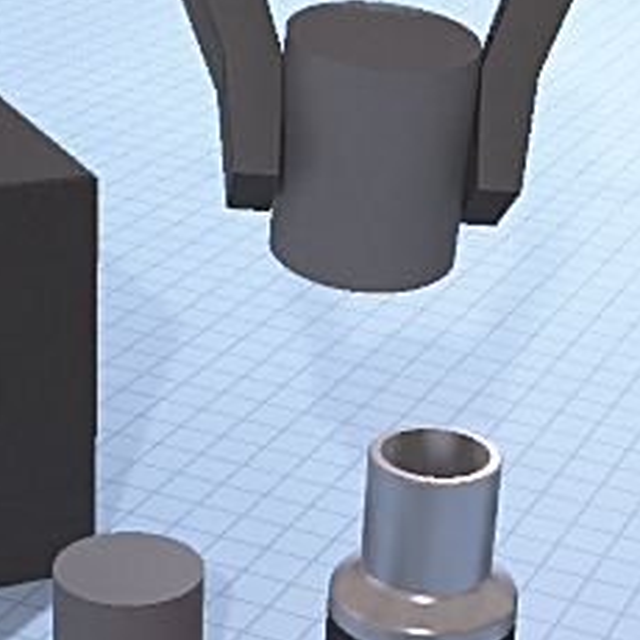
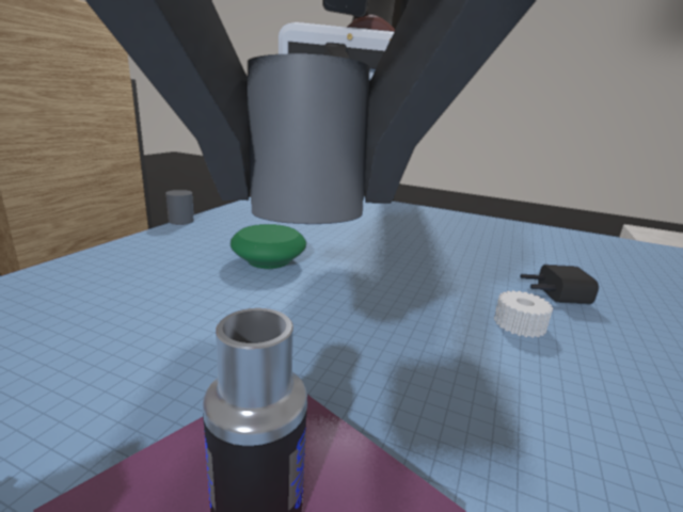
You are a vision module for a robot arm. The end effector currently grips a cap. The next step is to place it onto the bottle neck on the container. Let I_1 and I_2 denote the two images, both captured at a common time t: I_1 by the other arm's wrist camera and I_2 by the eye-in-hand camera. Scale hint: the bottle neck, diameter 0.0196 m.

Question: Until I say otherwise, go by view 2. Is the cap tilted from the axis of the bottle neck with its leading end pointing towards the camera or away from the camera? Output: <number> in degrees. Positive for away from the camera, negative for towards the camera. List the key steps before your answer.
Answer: If it were straight, the cap would be seen about 74° from end-on
It's seen about 80° from end-on
Its tail end leans 80 - 74 = 6° away from the camera, so its leading end points towards the camera
Answer: -6
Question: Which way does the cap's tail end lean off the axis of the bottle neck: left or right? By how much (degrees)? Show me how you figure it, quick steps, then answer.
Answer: Leading end at (307, 213)
30 mm back along its center line: (309, 72)
If it were straight, that would be at (312, 71)
The difference has a component of 2.7 px left
At about 4.82 px/mm, that's 2.7 / 4.82 = 0.6 mm
Its tail end leans asin(0.6 / 30) = 1° that way, so its leading end points right
Answer: Left, 1°
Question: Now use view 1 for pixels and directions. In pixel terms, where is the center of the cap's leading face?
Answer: (362, 251)
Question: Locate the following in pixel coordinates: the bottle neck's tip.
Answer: (435, 452)
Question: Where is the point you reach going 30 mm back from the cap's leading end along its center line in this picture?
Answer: (383, 44)
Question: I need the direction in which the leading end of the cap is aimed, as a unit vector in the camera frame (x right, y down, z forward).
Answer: [-0.14, 0.86, 0.50]
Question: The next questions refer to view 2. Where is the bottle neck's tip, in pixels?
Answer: (255, 325)
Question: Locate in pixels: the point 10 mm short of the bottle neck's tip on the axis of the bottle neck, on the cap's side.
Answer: (254, 290)
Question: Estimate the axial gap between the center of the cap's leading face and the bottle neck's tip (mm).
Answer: 30.6 mm
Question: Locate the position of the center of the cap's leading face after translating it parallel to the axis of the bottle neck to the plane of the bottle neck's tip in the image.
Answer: (303, 326)
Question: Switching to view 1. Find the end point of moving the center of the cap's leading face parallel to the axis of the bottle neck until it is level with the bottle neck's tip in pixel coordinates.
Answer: (349, 450)
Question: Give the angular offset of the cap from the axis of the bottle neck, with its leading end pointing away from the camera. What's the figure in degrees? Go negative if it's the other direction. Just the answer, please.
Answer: 5
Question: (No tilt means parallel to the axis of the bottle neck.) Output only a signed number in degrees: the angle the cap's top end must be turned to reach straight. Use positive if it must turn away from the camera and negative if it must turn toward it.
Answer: 5
